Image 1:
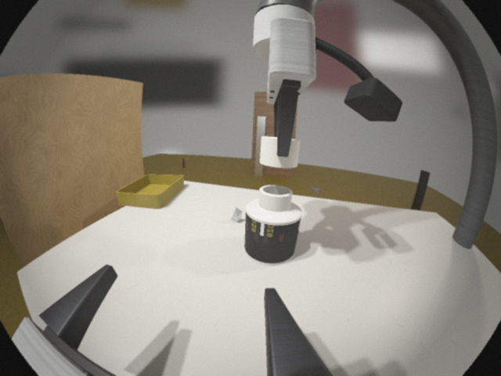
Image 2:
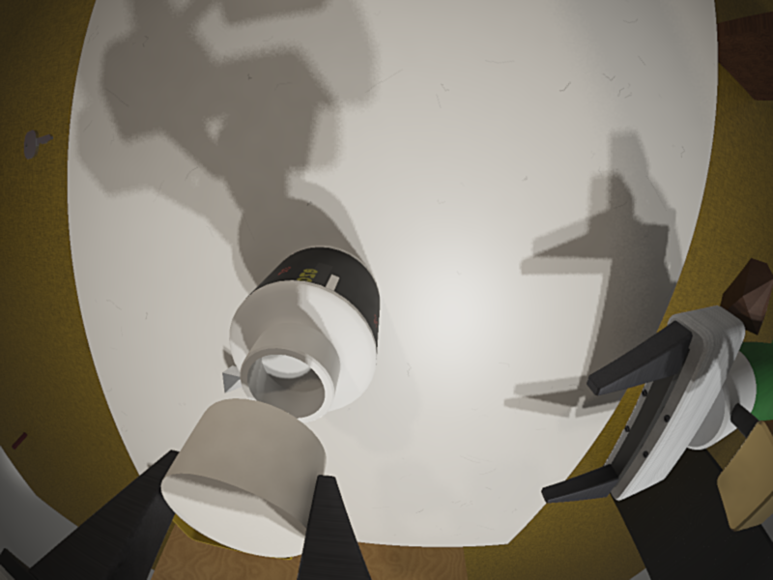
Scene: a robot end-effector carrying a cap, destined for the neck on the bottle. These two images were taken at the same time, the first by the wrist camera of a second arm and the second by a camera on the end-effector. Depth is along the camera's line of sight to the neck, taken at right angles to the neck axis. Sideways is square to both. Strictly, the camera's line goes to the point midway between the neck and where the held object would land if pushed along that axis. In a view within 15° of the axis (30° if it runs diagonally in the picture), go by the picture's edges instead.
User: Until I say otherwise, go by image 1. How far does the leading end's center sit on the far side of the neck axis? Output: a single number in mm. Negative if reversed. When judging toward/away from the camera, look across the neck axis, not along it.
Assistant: -0.2
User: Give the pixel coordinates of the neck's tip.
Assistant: [276, 190]
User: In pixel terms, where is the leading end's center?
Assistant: [278, 163]
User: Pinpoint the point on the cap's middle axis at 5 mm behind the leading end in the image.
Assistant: [278, 159]
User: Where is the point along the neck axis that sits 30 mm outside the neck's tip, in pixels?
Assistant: [278, 165]
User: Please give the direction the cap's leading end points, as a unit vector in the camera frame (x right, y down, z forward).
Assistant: [-0.05, 0.95, 0.32]
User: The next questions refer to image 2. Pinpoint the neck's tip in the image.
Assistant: [285, 388]
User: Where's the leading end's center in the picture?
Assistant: [261, 448]
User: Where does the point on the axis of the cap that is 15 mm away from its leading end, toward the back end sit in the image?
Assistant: [247, 483]
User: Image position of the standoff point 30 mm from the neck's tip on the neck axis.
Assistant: [263, 443]
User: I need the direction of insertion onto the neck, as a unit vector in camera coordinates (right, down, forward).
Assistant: [0.01, -0.37, 0.93]
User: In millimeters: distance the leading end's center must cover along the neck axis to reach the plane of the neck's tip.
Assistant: 32.4 mm
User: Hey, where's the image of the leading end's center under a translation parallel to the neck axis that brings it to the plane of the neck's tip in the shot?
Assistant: [285, 388]
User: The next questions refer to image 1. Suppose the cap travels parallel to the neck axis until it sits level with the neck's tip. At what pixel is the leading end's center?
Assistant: [276, 190]
